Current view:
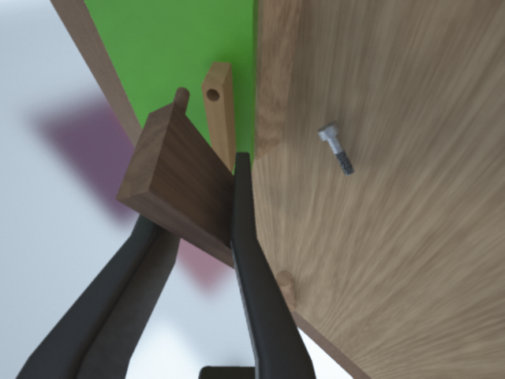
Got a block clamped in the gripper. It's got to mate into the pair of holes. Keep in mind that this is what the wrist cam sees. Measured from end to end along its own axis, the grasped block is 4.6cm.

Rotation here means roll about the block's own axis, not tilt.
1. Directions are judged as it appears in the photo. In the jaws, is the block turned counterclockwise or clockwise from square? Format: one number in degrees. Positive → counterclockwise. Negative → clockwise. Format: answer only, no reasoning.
+24
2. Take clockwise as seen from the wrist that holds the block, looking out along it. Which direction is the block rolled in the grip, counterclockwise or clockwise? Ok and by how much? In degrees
Counterclockwise, 24°
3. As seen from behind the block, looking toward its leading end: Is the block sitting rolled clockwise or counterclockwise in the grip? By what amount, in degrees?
Counterclockwise, 24°
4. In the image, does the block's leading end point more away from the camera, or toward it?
Away
